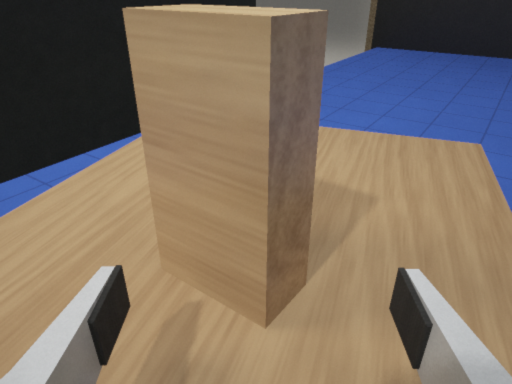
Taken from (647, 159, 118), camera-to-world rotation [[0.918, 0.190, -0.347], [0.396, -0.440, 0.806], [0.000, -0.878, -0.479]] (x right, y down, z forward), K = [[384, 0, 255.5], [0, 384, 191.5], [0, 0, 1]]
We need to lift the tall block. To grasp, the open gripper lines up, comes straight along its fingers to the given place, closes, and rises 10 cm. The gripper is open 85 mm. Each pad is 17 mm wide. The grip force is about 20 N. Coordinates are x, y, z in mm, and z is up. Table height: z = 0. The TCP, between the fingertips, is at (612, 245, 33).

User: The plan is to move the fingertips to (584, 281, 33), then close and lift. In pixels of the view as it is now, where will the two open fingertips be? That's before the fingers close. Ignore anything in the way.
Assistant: (130, 214) and (333, 215)

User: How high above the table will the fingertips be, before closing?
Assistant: 33 mm

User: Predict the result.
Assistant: It's held firmly, and lifts cleanly.
